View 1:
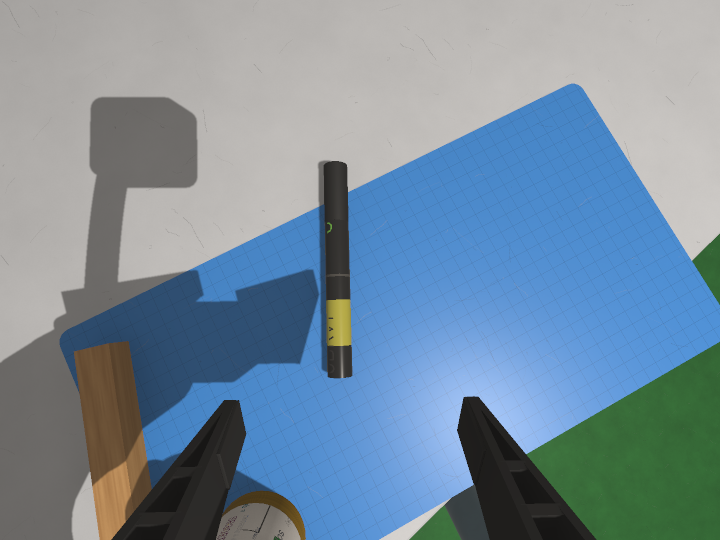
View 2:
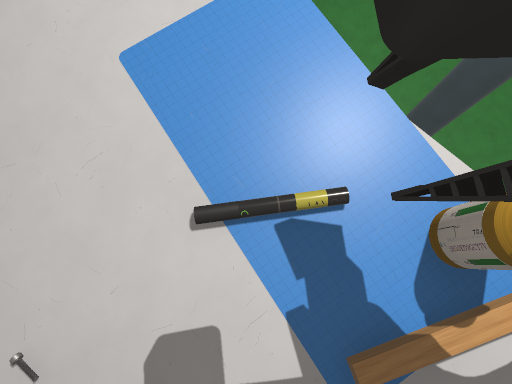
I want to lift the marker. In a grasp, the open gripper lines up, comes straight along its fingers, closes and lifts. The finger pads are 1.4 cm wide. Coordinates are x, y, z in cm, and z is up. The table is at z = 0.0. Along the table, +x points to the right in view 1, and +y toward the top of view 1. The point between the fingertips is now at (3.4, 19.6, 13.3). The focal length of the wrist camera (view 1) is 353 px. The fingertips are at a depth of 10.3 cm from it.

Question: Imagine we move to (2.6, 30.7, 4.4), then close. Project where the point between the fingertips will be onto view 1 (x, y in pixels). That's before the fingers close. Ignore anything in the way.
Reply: (338, 172)

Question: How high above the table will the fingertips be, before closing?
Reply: 4.4 cm

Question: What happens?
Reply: The fingers miss it, and close on air.

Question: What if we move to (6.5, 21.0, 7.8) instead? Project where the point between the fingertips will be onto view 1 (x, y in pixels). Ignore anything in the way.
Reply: (421, 349)

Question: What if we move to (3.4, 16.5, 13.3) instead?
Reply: (352, 532)
